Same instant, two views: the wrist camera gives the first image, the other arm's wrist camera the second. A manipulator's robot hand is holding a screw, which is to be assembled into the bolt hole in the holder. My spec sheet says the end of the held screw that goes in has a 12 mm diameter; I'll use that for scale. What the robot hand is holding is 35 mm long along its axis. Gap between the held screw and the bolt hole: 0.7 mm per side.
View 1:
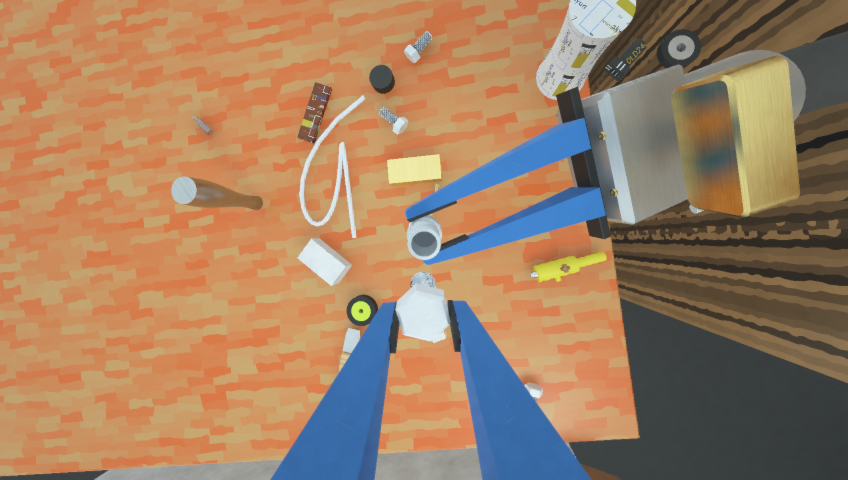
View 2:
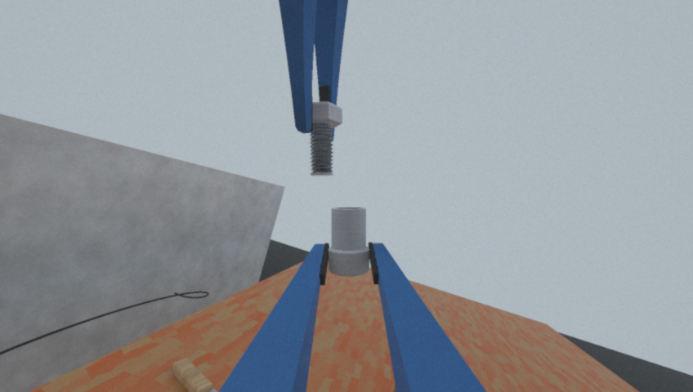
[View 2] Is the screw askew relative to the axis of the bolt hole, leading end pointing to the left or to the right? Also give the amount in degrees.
1° right
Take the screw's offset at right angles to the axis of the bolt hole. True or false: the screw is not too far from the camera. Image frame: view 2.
False
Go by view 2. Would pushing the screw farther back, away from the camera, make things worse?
Yes
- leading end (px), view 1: (422, 283)
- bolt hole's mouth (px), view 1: (424, 244)
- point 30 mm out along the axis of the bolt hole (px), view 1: (423, 262)
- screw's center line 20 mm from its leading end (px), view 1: (423, 301)
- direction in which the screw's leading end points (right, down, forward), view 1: [-0.01, -0.25, 0.97]
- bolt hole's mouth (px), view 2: (348, 207)
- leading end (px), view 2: (321, 175)
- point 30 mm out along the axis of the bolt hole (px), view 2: (348, 146)
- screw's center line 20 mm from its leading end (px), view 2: (321, 136)
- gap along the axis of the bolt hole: 16 mm
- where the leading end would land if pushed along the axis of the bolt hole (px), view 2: (322, 207)
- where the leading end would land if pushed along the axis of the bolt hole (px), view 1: (423, 271)
